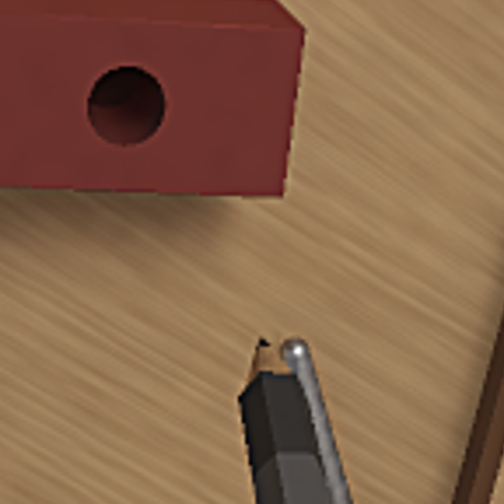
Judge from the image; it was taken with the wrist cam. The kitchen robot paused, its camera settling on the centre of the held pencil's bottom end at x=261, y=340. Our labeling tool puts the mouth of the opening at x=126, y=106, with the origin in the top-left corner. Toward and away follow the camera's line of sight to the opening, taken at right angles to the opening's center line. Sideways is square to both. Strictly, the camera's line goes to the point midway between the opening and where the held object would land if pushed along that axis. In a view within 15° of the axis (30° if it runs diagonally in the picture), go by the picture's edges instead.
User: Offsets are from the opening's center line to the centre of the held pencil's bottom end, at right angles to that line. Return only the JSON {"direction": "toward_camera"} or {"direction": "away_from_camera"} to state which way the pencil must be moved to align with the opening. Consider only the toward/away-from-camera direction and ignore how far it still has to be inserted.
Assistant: {"direction": "toward_camera"}
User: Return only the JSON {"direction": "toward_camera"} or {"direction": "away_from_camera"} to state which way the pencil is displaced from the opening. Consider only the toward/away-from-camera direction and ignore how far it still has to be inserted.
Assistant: {"direction": "away_from_camera"}
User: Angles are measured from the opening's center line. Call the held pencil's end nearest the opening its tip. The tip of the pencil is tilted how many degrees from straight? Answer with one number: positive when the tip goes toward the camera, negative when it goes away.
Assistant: +7°
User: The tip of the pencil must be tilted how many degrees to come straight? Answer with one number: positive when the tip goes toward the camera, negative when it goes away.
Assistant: -7°
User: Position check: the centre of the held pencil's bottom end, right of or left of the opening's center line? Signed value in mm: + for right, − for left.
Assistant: +1
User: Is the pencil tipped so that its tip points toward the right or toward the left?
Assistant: Its tip points toward the right.
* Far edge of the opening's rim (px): x=144, y=140
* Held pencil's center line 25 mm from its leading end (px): x=290, y=483
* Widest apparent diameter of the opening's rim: 81 px
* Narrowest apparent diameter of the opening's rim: 77 px
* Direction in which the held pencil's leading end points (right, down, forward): [-0.05, -0.67, 0.74]
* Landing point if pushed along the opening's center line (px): x=143, y=117
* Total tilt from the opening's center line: 11 degrees
